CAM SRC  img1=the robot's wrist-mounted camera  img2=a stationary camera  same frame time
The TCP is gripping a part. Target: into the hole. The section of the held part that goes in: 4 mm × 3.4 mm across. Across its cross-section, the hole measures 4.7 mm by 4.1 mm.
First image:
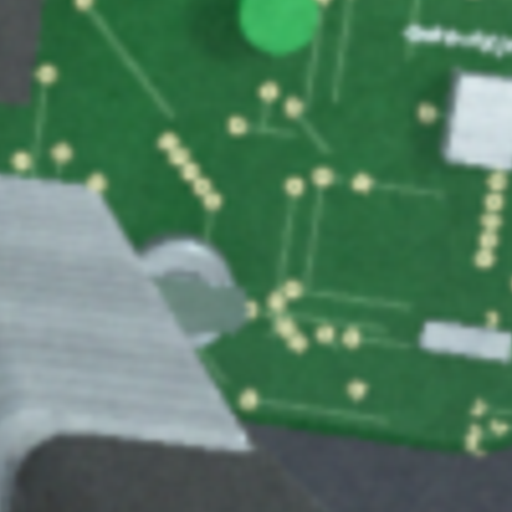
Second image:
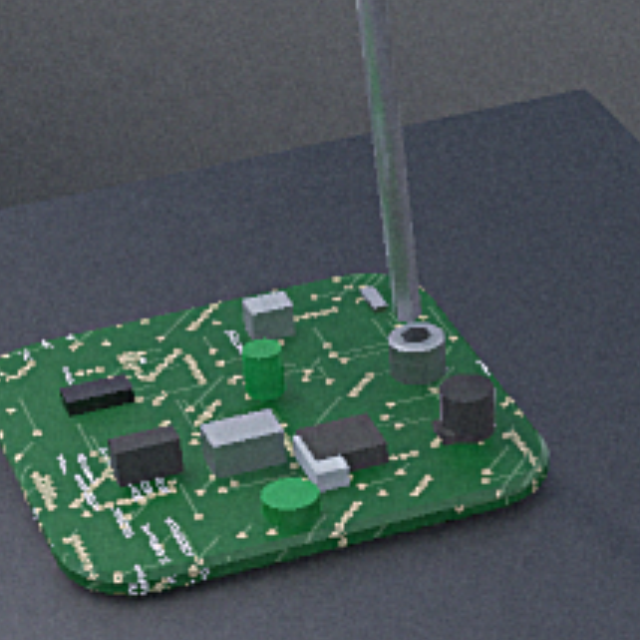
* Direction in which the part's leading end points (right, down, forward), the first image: [0.38, 0.08, 0.92]
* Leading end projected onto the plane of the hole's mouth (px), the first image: [224, 304]
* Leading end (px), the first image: [225, 308]
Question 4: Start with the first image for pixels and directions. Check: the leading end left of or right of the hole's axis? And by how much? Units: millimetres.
3.3 mm right
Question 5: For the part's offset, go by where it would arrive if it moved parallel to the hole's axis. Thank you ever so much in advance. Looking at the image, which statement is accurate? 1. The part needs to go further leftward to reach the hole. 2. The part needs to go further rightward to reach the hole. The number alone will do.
1
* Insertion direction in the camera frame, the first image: [0.13, -0.09, 0.99]
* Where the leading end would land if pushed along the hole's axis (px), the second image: [408, 324]
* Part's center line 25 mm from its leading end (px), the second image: [392, 185]
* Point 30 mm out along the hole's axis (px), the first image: [192, 375]
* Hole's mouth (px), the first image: [179, 297]
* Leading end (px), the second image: [407, 314]
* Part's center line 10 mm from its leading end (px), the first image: [193, 306]
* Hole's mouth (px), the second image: [416, 335]
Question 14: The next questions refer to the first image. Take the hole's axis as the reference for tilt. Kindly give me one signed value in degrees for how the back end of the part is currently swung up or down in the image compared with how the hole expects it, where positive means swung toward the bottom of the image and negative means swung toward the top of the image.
-9°
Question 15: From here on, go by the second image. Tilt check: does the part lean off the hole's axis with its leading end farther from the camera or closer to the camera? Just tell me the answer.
Farther
